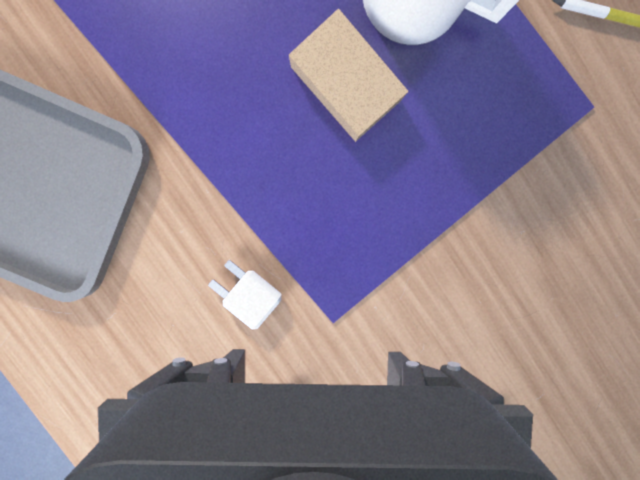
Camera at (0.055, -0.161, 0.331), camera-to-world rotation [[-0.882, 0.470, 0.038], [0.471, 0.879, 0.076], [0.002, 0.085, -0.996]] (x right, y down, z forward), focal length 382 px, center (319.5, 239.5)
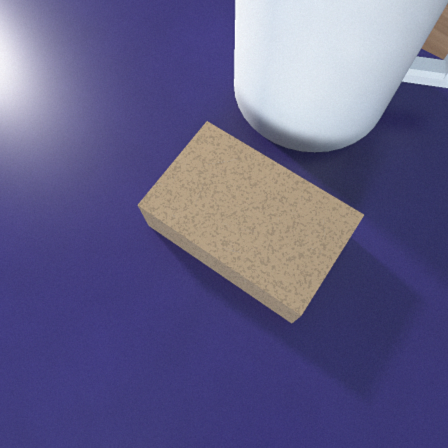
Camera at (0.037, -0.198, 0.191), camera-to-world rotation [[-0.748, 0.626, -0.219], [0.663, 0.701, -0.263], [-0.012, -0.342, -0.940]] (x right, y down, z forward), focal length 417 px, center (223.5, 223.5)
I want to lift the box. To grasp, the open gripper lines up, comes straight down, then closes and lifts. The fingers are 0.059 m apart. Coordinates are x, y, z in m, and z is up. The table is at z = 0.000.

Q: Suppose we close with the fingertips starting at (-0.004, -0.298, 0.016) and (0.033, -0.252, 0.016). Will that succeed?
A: No.
